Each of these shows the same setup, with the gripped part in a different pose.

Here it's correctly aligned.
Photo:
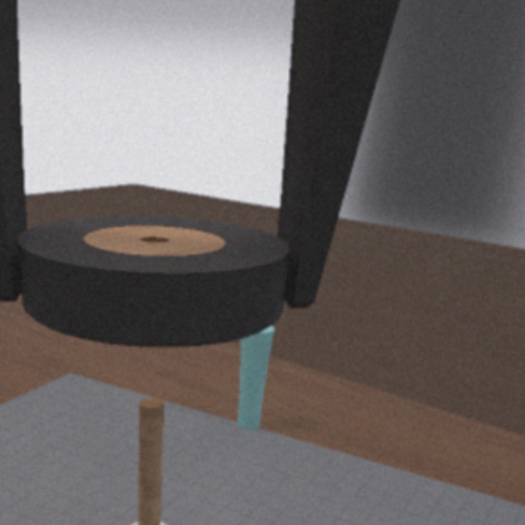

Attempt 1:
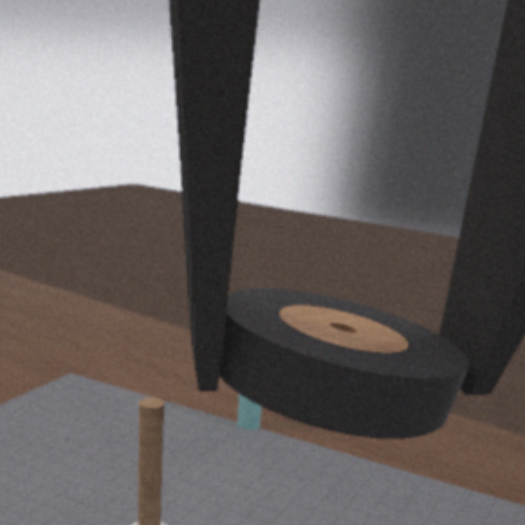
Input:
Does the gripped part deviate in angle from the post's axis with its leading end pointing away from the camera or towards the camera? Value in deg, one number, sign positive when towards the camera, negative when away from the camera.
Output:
1
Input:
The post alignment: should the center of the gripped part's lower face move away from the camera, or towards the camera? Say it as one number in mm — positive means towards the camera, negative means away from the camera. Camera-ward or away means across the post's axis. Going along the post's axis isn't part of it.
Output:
5.0
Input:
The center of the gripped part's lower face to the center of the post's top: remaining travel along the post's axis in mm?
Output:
3.9 mm

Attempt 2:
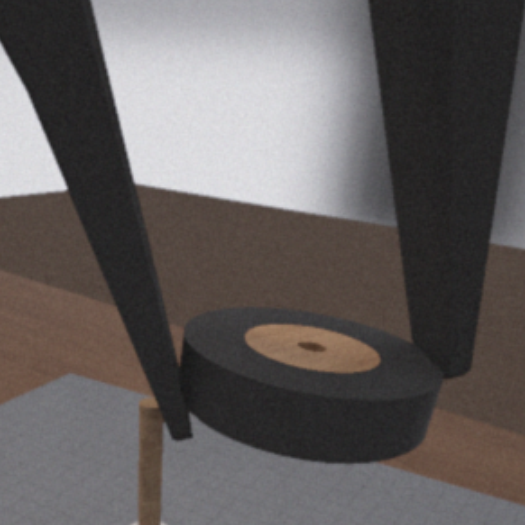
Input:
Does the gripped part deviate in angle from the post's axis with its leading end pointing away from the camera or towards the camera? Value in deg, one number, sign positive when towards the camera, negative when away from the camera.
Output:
1
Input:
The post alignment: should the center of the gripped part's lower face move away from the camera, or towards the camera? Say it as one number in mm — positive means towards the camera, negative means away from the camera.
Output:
-2.1
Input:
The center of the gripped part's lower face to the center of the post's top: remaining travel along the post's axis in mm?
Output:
2.3 mm

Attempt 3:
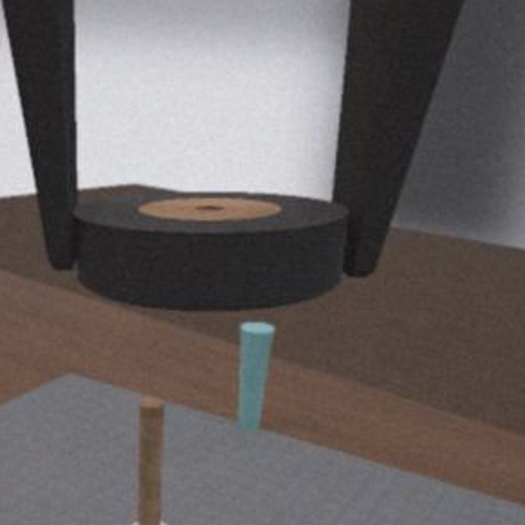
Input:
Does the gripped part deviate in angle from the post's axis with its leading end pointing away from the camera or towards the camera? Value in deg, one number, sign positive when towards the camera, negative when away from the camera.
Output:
1
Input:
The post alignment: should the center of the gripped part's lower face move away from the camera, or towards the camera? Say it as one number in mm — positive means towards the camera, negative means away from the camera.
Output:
0.6
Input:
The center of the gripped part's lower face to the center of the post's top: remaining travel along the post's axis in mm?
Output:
22.7 mm

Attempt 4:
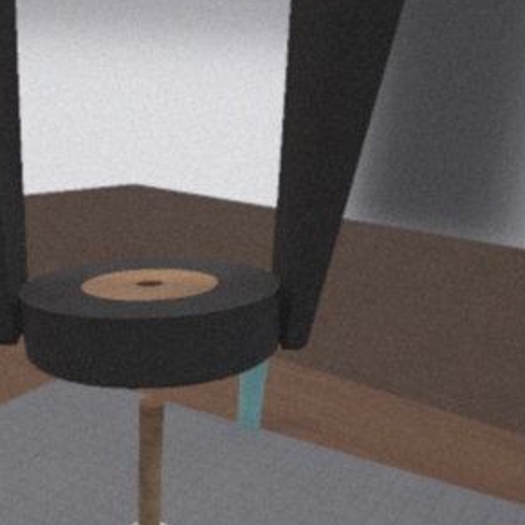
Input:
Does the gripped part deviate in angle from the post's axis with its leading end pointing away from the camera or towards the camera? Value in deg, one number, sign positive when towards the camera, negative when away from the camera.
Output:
2
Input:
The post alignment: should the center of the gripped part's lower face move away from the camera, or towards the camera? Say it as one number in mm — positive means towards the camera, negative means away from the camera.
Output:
0.1
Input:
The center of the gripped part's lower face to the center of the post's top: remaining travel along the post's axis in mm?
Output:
10.5 mm

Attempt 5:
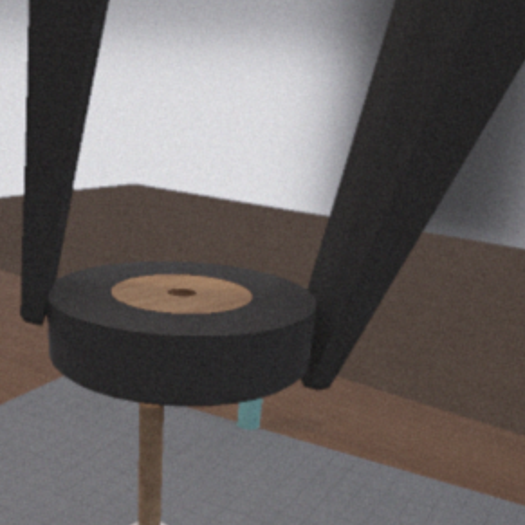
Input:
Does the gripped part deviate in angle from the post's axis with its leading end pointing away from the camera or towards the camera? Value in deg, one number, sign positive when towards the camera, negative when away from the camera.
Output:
0
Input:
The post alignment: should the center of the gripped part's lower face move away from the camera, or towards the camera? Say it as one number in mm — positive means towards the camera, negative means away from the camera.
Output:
-3.7
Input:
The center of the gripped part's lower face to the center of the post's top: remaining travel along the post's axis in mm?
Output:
10.3 mm

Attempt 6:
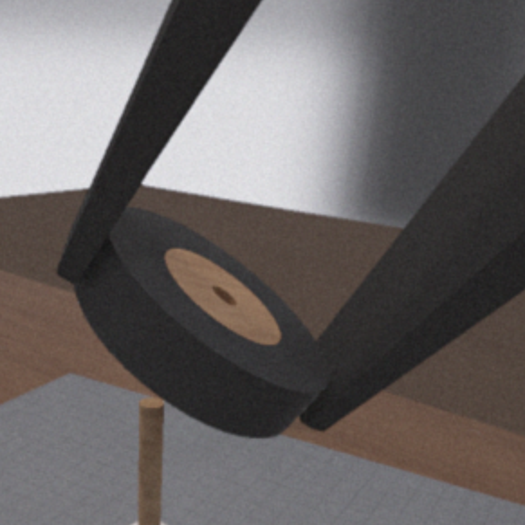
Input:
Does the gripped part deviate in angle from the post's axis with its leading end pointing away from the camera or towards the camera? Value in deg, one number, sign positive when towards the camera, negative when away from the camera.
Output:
-8
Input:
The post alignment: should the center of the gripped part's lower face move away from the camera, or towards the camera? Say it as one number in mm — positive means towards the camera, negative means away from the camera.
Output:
-4.6
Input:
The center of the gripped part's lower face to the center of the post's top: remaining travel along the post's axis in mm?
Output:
12.4 mm

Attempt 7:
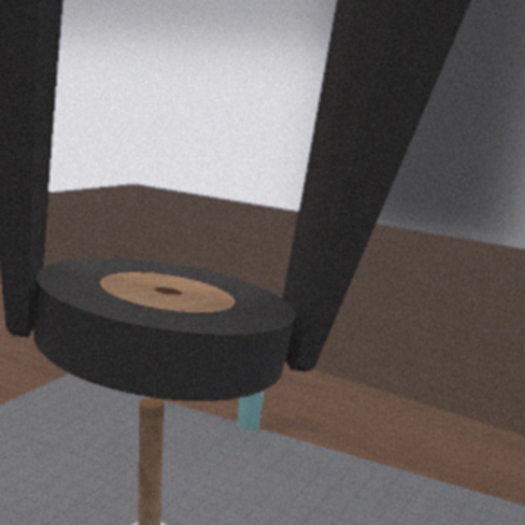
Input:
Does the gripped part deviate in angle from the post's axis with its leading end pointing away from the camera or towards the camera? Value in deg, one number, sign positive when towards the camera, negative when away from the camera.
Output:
1
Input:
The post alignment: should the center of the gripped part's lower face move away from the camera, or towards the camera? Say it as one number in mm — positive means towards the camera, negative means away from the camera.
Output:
0.2
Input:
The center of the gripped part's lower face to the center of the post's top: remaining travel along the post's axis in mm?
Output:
9.4 mm
